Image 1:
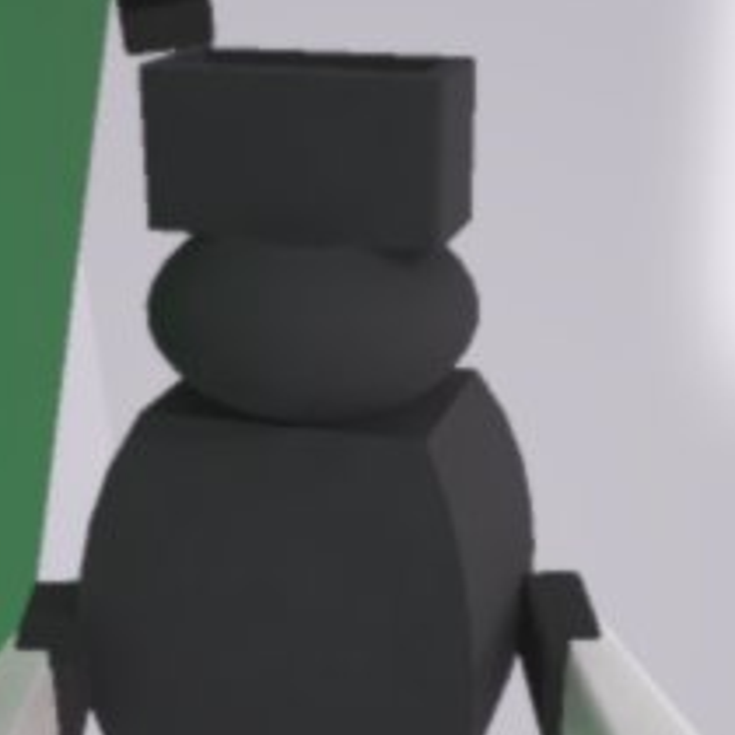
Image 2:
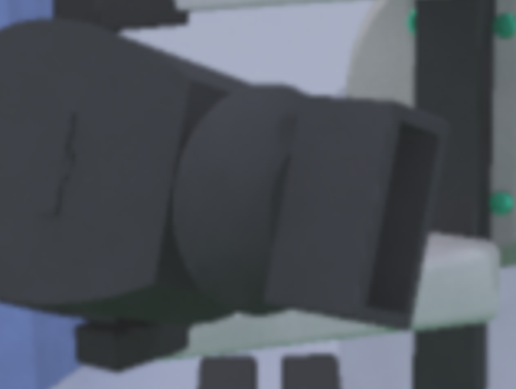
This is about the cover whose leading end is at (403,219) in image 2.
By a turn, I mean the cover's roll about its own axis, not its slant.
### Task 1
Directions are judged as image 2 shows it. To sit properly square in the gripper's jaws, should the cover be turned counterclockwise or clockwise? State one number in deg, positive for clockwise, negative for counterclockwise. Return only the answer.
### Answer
-18.5
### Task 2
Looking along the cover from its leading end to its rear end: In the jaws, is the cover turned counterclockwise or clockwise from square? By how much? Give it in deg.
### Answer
18.5 deg clockwise
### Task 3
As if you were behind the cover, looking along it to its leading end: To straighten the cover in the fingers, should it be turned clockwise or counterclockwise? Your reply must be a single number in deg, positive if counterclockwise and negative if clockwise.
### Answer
-18.5
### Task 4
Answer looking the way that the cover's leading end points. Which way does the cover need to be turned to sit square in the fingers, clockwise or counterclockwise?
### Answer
Clockwise
